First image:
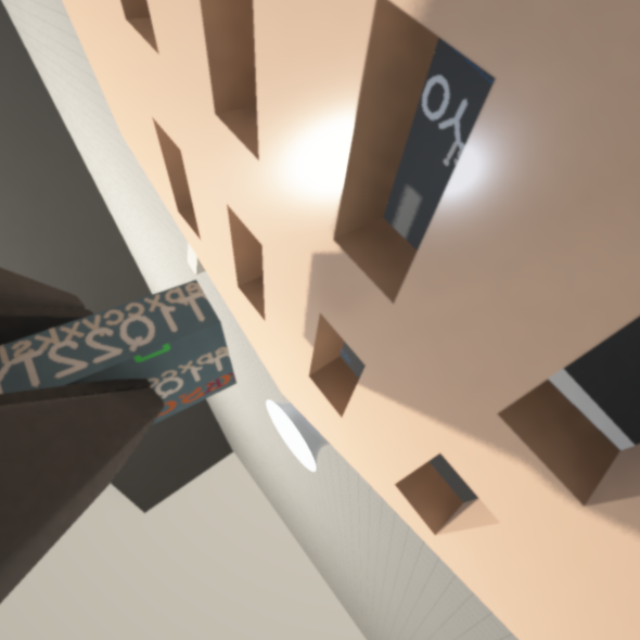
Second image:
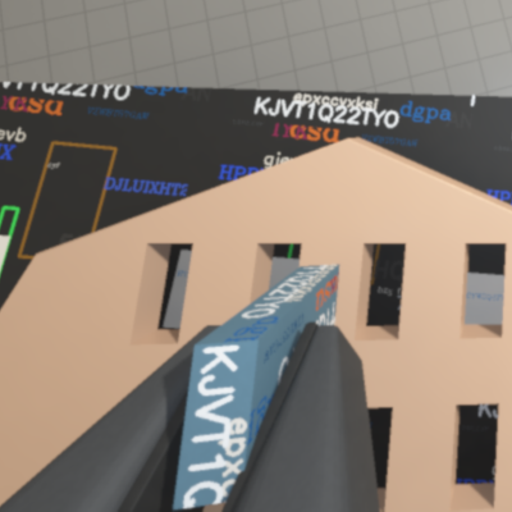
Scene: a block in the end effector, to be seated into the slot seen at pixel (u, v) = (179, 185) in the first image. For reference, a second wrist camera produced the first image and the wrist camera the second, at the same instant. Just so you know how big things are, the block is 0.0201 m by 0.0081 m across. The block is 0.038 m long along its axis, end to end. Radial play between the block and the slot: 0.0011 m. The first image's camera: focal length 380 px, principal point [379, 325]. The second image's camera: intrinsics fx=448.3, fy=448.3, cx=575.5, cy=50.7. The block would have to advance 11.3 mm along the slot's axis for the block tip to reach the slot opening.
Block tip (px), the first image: [219, 337]
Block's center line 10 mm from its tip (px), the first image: [151, 365]
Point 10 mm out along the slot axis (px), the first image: [126, 200]
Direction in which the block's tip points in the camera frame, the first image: [0.79, -0.40, 0.46]
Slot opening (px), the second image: [483, 290]
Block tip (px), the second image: [315, 313]
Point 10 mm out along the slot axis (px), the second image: [478, 305]
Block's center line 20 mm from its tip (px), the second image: [274, 358]
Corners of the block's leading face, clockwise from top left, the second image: [300, 266], [339, 264], [331, 362], [290, 366]
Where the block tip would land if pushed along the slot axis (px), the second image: [337, 294]
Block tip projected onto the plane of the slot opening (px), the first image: [280, 305]
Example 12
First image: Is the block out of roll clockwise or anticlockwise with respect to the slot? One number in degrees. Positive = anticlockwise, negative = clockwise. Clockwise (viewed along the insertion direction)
1
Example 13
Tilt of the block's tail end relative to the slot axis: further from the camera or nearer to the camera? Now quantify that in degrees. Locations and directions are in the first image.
5° further
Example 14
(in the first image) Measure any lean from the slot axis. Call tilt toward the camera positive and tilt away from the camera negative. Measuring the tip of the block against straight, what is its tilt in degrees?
+5°
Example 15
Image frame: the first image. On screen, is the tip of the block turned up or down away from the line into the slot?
down
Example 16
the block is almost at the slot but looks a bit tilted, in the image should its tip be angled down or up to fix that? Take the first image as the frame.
its tip should be angled up.
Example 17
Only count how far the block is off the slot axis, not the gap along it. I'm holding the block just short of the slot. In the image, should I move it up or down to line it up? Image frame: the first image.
up
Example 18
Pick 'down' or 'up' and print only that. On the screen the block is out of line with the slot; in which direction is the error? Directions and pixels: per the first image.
down
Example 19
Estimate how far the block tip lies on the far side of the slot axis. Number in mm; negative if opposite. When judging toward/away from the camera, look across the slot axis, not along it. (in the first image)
-24
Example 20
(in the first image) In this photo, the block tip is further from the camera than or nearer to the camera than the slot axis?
Nearer
